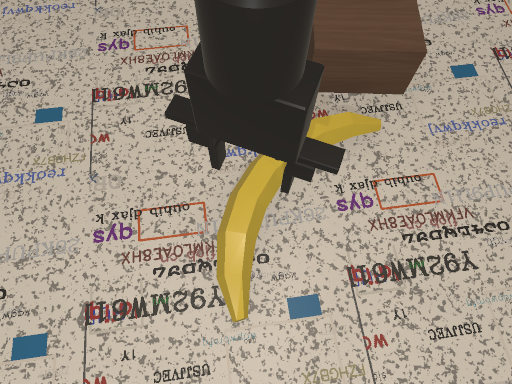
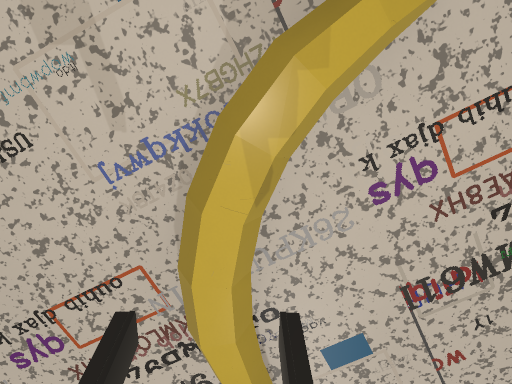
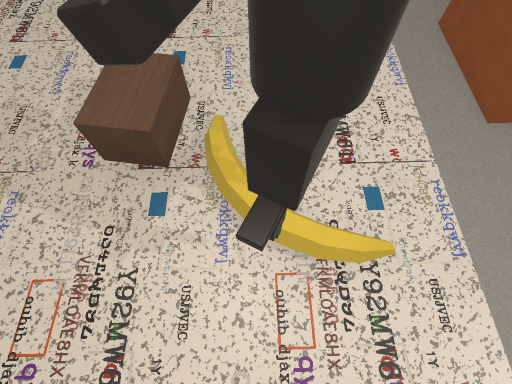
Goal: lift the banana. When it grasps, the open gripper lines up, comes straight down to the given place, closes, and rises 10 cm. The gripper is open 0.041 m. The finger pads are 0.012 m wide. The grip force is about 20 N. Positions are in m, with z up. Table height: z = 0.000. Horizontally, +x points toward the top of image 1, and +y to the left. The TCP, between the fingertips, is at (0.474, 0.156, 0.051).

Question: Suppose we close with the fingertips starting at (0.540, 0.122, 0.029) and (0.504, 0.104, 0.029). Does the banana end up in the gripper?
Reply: No
